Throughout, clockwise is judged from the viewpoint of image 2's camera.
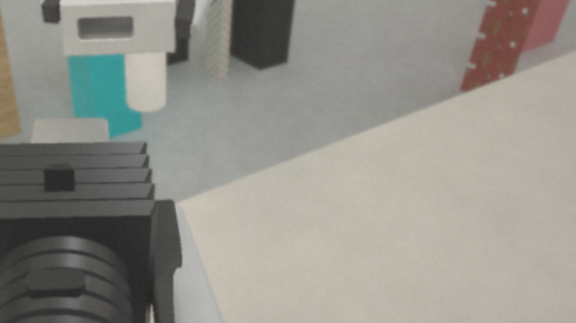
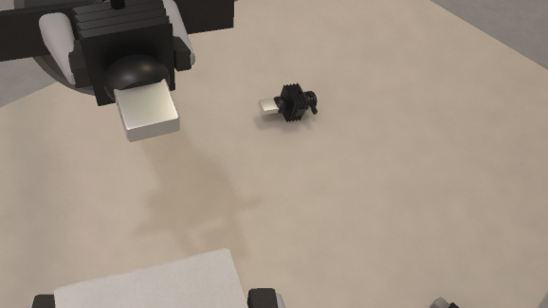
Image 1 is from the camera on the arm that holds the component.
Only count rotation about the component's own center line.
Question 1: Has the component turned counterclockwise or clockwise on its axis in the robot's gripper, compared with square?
Counterclockwise
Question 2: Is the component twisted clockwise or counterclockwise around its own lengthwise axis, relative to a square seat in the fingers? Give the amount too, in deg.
3 degrees counterclockwise
